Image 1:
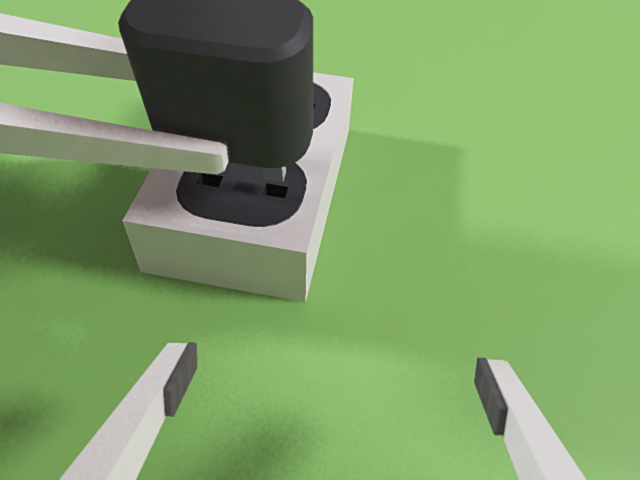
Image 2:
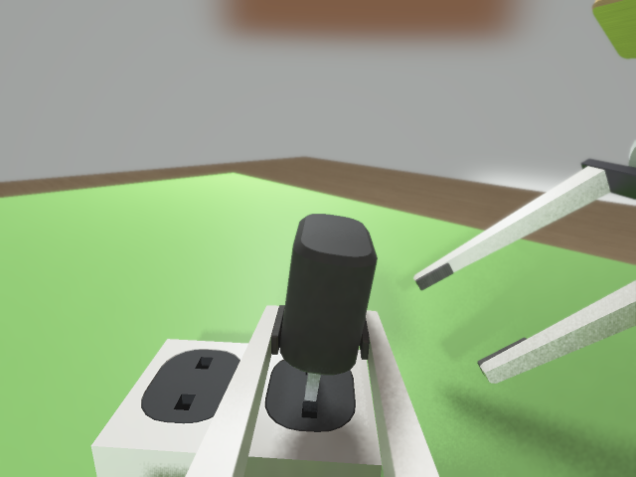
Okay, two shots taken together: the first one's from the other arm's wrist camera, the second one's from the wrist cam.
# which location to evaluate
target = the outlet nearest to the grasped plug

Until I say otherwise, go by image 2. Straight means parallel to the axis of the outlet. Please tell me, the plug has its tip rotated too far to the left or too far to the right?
Too far to the left.

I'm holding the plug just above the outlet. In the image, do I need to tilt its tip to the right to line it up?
Yes

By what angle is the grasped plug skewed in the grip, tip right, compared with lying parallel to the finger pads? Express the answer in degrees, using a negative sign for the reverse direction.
-6

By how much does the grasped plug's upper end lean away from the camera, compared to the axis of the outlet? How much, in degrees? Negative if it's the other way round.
0
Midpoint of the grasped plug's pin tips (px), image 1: [241, 171]
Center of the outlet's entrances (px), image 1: [242, 185]
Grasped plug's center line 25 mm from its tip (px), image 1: [231, 113]
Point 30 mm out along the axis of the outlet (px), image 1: [234, 110]
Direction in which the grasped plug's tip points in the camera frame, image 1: [-0.01, 0.55, 0.83]
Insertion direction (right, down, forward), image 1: [-0.03, 0.63, 0.77]
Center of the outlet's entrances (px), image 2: [311, 388]
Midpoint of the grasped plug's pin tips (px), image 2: [311, 374]
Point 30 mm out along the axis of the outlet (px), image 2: [314, 319]
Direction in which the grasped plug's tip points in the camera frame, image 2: [-0.14, 0.94, 0.32]
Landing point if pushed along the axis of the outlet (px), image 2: [311, 387]
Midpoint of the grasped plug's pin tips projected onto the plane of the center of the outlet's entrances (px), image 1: [242, 185]
